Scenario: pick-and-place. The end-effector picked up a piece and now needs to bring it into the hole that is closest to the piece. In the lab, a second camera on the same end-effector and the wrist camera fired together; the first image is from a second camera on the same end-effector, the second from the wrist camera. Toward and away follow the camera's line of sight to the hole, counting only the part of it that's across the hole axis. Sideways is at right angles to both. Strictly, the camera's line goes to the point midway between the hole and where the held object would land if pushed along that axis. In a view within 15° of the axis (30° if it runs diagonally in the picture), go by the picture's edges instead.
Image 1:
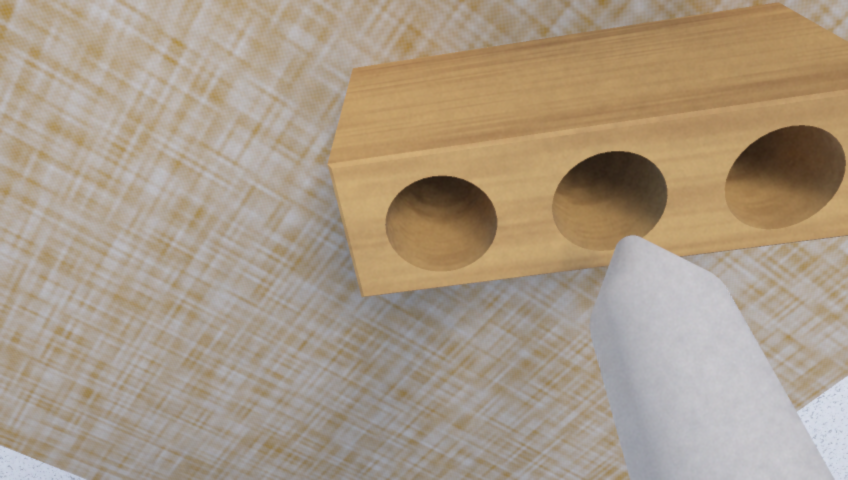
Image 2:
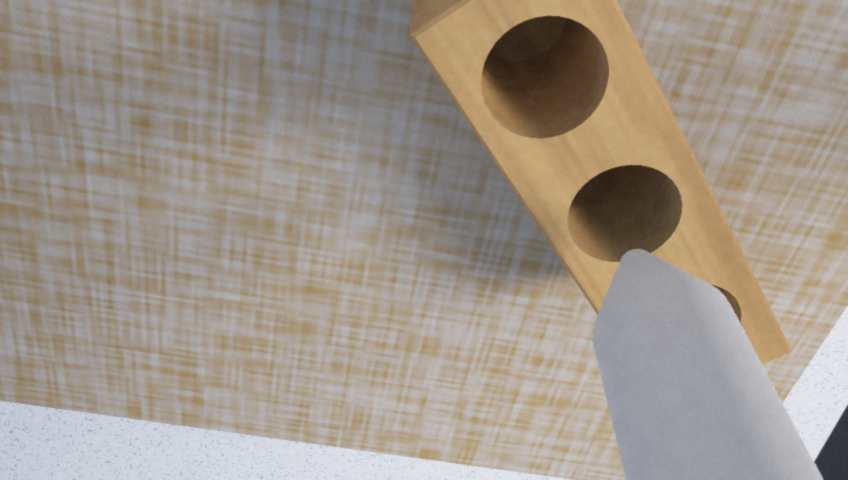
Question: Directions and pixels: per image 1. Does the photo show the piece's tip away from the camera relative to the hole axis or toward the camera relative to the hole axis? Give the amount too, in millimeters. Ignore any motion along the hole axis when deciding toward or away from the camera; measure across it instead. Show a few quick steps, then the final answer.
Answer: Image 1: tip at [630, 248], hole at [609, 203]
Image 2: tip at [635, 261], hole at [624, 215]
Let g be the gap along the axis, d the offset away from image 1's camera, and s the offset to the right in image 1
s ≈ 0.1 mm
In image 1 it looks 11.8 mm out along the axis: 0.54 g + 0.84 d = 11.8
In image 2 it looks -2.0 mm across the axis (right is positive): -0.91 d + 0.42 s = -2.0
Solving: g = 18.4 mm, d = 2.2 mm
Answer: 2.2 mm away
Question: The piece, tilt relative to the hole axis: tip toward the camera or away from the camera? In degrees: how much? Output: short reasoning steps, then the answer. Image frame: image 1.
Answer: If it were straight, the piece would be seen about 37° from end-on
It's seen about 38° from end-on
Its back end leans 38 - 37 = 1° away from the camera, so its tip points toward the camera
Answer: 1 deg toward
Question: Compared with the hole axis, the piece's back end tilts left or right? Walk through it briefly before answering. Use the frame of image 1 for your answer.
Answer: Tip at [630, 248]
50 mm back along its center line: [696, 408]
If it were straight, that would be at [702, 402]
The difference has a component of 7.8 px left
At about 5.85 px/mm, that's 7.8 / 5.85 = 1.3 mm
Its back end leans asin(1.3 / 50) = 1° that way, so its tip points right
Answer: Left
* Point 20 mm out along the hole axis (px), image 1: [628, 244]
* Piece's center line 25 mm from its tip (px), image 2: [660, 328]
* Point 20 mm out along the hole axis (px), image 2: [644, 258]
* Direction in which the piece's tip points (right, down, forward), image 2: [0.04, -0.54, 0.84]
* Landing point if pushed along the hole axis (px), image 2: [618, 221]
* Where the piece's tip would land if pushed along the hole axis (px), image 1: [612, 209]
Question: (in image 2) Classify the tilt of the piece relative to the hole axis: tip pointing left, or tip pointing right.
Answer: Right
